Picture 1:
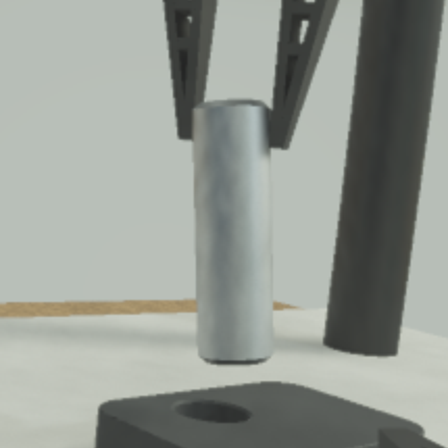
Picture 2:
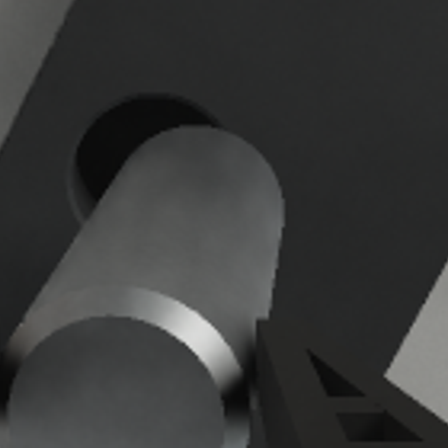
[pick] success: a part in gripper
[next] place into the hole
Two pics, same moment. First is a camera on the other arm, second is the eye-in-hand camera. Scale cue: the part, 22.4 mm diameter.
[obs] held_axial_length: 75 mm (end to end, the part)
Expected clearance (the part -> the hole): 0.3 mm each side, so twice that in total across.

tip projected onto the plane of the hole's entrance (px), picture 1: (229, 414)
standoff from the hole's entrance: 16.5 mm
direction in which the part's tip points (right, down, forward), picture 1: [0.03, 0.99, 0.10]
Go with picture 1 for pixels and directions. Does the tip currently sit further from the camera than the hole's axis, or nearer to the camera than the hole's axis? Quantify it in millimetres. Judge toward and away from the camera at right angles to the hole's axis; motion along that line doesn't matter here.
1.8 mm nearer
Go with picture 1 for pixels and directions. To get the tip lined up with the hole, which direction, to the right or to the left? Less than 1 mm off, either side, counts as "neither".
left
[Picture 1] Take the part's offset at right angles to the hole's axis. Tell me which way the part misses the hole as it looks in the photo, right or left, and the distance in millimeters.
Right, 5.3 millimeters
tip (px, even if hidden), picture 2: (198, 206)
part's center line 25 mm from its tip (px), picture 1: (234, 276)
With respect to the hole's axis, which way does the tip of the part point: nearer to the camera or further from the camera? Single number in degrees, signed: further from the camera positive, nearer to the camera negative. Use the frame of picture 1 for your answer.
-2
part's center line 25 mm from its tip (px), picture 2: (178, 259)
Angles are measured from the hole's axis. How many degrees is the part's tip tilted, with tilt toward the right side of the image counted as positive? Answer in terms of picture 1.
8°
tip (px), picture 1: (235, 360)
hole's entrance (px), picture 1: (211, 410)
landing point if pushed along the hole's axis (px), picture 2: (193, 178)
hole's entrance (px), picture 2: (153, 178)
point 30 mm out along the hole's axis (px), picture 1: (222, 312)
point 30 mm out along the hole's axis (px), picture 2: (157, 232)
